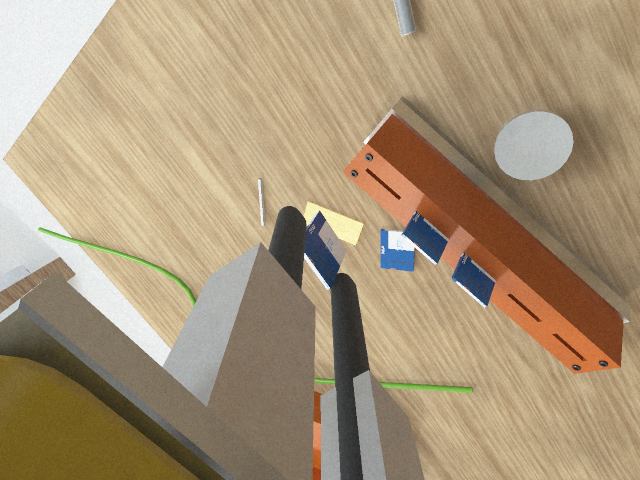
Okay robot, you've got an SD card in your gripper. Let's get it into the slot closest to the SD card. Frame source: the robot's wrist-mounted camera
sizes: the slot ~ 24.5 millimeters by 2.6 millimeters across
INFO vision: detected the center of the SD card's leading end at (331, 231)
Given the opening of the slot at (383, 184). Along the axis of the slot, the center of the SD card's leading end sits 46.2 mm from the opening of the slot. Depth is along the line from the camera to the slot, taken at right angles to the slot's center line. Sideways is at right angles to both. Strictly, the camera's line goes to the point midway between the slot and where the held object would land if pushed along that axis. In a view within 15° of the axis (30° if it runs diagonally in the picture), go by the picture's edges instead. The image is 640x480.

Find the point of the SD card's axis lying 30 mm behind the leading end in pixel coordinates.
(314, 264)
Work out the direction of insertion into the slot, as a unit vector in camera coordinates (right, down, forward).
[0.49, -0.65, 0.58]
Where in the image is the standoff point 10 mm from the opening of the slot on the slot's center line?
(375, 194)
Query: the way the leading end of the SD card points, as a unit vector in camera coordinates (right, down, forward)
[0.26, -0.48, 0.84]
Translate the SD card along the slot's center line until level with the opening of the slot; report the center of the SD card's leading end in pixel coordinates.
(372, 177)
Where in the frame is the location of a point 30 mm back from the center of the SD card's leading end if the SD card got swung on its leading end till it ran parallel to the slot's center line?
(298, 275)
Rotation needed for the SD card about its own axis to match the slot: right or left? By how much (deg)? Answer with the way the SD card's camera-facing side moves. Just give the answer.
left, 19.5°
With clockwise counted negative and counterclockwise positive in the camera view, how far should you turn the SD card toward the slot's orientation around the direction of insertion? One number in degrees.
+19.5°
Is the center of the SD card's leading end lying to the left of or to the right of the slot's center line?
left
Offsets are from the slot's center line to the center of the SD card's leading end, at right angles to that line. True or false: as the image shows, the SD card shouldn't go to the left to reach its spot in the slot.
True
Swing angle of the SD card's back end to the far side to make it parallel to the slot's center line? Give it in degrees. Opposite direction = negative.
21.3
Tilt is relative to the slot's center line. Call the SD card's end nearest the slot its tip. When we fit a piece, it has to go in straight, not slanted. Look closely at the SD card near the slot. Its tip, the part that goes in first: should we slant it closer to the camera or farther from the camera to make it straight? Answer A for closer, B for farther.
A
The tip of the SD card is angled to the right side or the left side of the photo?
It is angled to the left side.
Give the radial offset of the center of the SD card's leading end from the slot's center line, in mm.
7.0 mm
